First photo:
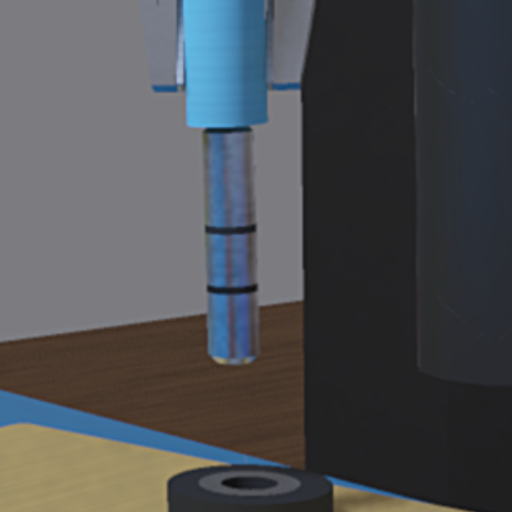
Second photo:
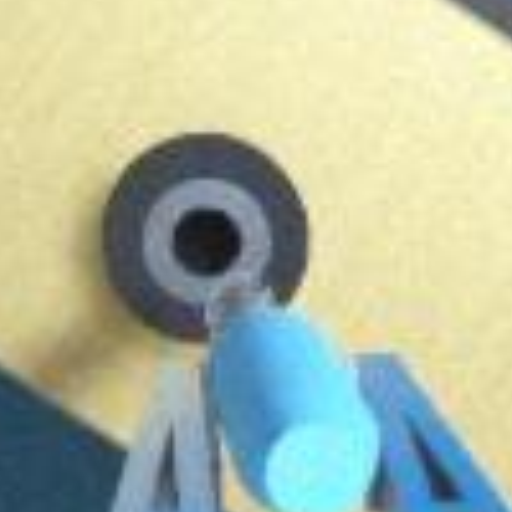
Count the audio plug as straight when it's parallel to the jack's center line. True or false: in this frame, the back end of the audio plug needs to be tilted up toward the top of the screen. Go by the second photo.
False
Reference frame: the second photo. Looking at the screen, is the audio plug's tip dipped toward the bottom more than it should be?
Yes
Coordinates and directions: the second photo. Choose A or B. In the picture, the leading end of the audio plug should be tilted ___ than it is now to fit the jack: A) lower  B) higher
B
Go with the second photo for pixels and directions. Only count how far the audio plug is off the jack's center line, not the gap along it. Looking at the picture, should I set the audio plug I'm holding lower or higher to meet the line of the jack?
higher
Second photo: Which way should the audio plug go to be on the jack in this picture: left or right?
left
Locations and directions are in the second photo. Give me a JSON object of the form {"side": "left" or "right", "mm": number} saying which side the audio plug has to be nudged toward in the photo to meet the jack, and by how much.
{"side": "left", "mm": 1.9}
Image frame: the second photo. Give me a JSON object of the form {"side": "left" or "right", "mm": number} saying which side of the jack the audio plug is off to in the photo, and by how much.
{"side": "right", "mm": 1.9}
